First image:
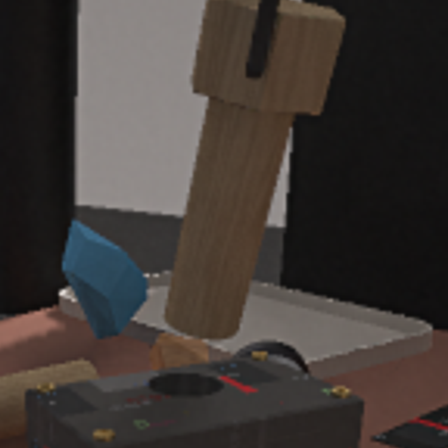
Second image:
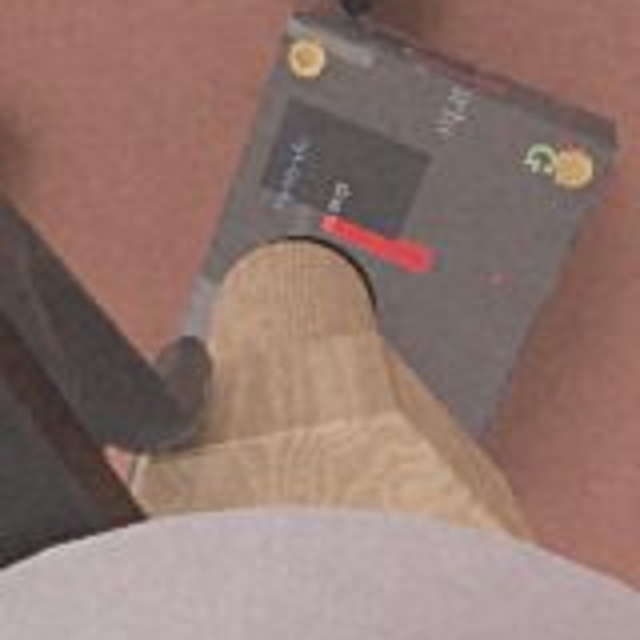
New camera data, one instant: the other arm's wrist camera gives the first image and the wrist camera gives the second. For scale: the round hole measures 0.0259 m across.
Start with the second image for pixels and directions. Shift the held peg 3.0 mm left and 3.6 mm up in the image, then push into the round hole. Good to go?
No. That move goes the wrong way. Tilt the held peg's rear end 14 deg left, pivoting on its tip. Move the held peg 3.0 mm left and 3.6 mm down in the image. Then guide it straight in.
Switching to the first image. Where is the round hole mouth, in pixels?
(185, 384)
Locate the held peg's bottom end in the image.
(201, 322)
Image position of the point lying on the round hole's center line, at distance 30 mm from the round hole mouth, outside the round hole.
(188, 296)
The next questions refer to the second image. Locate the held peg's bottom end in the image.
(293, 319)
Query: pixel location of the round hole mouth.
(303, 309)
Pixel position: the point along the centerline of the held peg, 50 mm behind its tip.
(301, 436)
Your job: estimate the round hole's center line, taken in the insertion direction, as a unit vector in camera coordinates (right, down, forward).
[0.20, -0.30, 0.93]
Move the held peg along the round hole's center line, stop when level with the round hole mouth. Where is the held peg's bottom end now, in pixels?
(320, 289)
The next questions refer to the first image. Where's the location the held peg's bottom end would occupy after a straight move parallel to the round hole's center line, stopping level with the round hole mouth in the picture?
(198, 383)
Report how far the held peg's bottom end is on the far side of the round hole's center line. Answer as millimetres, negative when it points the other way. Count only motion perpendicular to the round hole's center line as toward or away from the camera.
1.0
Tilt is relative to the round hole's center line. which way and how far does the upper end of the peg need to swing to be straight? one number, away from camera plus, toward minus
+10°
